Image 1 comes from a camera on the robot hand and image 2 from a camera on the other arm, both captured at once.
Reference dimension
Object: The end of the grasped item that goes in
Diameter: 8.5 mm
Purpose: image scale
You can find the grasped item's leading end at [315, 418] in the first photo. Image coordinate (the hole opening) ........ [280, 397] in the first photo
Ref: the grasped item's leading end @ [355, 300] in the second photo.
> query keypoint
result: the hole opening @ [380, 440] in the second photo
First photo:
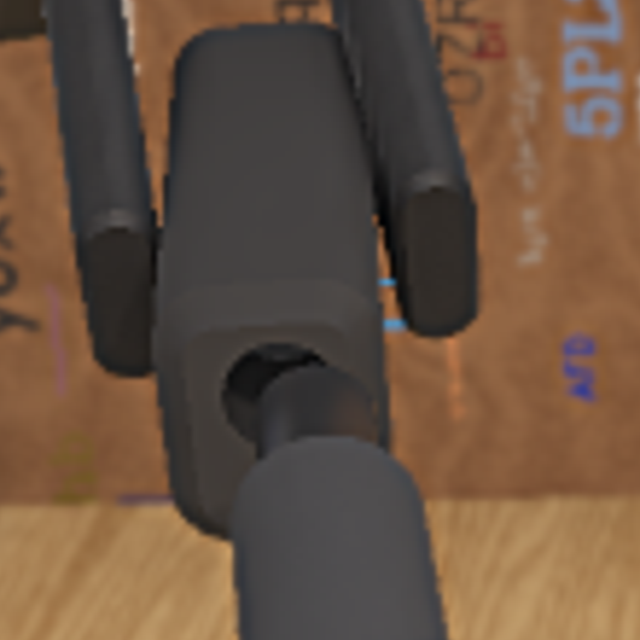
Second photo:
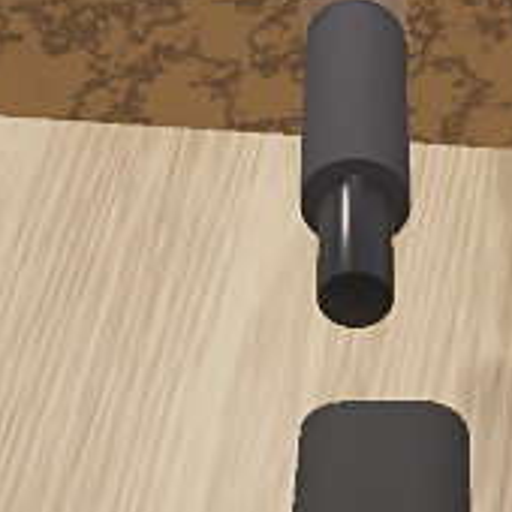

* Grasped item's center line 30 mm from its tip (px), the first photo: [341, 625]
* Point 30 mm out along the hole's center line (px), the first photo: [282, 590]
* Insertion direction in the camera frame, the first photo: [-0.09, -0.56, 0.83]
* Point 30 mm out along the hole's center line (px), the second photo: [388, 254]
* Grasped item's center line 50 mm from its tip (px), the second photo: [355, 36]
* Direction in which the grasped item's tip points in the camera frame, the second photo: [0.03, 0.78, -0.63]
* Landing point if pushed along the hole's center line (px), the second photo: [348, 403]
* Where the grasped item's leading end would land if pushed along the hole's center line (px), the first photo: [312, 326]

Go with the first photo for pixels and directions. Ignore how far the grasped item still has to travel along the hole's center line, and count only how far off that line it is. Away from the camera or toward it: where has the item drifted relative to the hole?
Toward it

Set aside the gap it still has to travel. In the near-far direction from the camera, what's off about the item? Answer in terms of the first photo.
It's too near the camera.
